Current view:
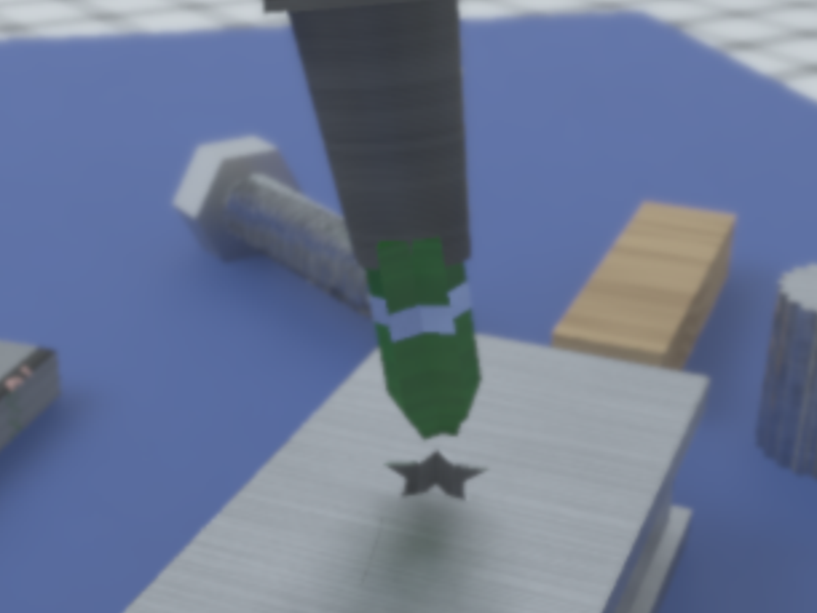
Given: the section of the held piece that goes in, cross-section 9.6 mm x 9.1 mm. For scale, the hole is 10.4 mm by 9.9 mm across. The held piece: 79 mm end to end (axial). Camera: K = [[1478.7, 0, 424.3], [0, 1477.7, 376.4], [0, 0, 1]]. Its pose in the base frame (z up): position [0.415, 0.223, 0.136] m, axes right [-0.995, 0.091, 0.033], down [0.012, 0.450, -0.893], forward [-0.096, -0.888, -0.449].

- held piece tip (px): (440,427)
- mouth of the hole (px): (435,474)
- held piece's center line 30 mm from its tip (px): (393,138)
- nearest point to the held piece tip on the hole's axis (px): (437,434)
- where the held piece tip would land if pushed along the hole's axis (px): (438,467)

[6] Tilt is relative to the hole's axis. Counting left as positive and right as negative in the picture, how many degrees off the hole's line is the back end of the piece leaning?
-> 10°

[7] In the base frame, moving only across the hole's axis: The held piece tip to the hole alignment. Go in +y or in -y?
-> +y

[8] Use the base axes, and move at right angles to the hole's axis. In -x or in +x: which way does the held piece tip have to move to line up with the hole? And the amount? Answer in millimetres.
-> +x, 0.4 mm

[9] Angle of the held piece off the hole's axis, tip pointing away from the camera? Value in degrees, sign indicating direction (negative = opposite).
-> -1

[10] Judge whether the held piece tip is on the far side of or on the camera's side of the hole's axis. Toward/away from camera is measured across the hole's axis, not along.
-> far side

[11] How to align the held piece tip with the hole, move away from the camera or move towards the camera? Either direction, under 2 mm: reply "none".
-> none

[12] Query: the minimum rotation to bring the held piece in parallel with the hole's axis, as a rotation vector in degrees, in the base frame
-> [-2, -10, 0]

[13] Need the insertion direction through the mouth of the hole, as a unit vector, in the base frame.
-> [0.00, 0.00, -1.00]
